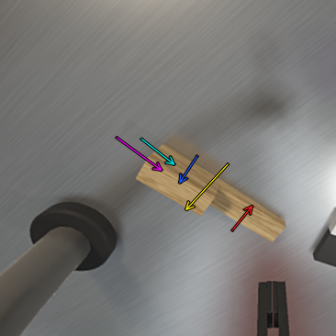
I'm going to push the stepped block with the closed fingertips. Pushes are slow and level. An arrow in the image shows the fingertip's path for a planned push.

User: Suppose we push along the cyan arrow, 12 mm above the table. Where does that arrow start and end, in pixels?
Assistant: From (141, 138) to (173, 164)

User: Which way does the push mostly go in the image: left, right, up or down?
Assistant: right

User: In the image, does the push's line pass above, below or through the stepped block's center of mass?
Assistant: Through it

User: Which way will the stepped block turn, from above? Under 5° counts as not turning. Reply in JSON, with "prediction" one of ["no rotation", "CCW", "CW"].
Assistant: {"prediction": "no rotation"}
